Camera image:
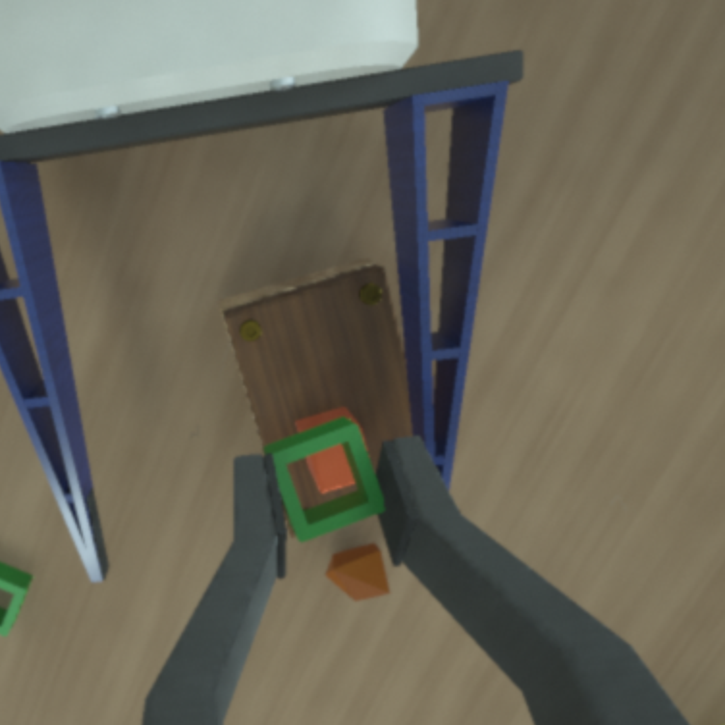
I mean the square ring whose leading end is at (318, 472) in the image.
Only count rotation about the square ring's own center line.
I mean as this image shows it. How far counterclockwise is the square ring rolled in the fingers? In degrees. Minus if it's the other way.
13

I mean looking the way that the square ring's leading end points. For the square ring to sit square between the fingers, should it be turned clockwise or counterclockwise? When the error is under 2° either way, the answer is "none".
Clockwise

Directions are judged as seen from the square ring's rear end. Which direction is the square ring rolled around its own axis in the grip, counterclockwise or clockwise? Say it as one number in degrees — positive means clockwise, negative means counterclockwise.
-13
